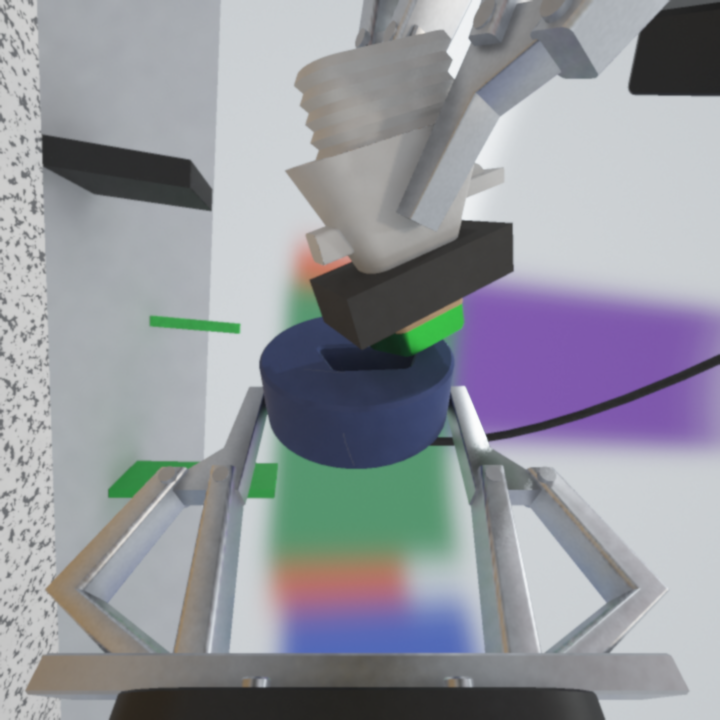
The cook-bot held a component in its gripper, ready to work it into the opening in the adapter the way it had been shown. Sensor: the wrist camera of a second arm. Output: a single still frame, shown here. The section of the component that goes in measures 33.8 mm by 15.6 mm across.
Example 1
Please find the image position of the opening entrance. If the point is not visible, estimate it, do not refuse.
(370, 355)
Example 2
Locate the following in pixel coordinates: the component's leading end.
(423, 334)
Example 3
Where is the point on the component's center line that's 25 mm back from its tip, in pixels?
(409, 260)
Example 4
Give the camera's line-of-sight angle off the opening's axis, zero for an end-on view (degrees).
60 degrees
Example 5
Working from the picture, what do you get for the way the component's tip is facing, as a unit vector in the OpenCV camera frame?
[0.25, 0.81, 0.53]
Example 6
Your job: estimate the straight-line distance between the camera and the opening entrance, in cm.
11.6 cm
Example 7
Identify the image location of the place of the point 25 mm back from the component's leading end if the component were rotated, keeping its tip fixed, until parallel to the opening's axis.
(430, 257)
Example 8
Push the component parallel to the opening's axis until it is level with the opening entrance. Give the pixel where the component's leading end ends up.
(421, 352)
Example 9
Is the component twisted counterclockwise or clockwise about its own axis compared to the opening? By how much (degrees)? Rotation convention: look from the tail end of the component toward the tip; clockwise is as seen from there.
counterclockwise, 25 degrees
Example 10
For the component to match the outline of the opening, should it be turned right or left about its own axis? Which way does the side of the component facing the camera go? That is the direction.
left
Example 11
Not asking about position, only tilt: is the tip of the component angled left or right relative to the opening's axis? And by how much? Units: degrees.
right, 14 degrees
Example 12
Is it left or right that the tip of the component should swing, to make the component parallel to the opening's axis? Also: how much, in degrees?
left, 14 degrees
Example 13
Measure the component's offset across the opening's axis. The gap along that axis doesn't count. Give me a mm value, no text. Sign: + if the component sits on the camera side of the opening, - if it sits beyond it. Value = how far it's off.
-3.7
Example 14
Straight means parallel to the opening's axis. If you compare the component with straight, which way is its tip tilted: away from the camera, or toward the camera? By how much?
Away from the camera, 4 degrees
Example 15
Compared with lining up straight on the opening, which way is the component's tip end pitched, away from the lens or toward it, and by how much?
Away from the lens, 4°
